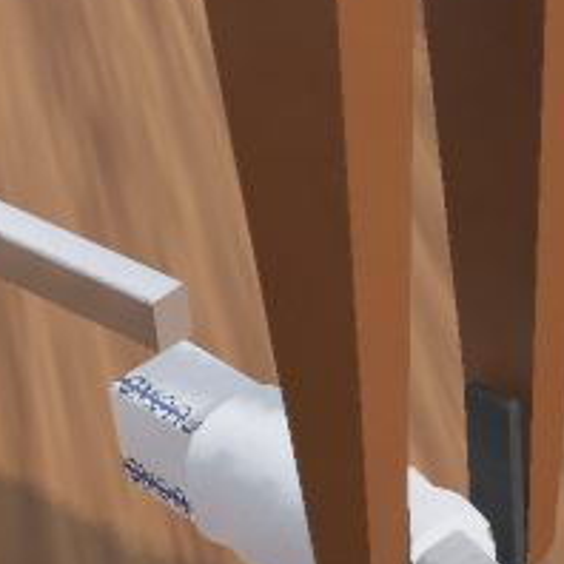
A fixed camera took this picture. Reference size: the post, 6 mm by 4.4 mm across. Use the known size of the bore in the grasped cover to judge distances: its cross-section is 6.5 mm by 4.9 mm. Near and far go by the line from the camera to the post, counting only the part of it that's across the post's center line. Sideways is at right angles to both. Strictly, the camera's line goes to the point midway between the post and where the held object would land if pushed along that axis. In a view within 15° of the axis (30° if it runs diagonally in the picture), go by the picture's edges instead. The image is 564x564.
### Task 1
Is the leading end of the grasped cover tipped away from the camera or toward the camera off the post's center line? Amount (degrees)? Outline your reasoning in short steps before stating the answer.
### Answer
If it were straight, the grasped cover would be seen about 51° from end-on
It's seen about 47° from end-on
Its rear end leans 51 - 47 = 4° toward the camera, so its leading end points away from the camera
So: 4° away
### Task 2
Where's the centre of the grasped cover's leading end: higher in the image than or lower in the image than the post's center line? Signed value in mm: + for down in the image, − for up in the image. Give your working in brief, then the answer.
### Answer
Leading end at x=154, y=408, post at x=172, y=318
Gap along the axis ≈ 4.5 mm
Pushed straight on, it lands at x=121, y=392
Its miss has a component of 88.7 px down in the image
Scale that way ≈ 10.77 px/mm
Offset = 88.7 / 10.77 = 8.2 mm
So: +8.2
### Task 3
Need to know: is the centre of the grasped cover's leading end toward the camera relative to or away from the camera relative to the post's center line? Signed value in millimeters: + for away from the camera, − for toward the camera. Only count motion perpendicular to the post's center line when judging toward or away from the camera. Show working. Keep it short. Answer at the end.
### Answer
Leading end at x=154, y=408, post at x=172, y=318
Gap along the axis ≈ 4.5 mm
Pushed straight on, it lands at x=121, y=392
Its miss has a component of 16.2 px toward the camera
Scale that way ≈ 6.82 px/mm
Offset = 16.2 / 6.82 = 2.4 mm
So: -2.4
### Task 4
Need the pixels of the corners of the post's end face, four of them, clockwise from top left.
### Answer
x=152, y=303, x=185, y=281, x=193, y=334, x=160, y=356
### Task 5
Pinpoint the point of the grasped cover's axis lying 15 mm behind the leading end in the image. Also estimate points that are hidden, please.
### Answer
x=259, y=473
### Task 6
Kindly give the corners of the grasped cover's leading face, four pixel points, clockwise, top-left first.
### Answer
x=106, y=384, x=185, y=336, x=202, y=432, x=124, y=481
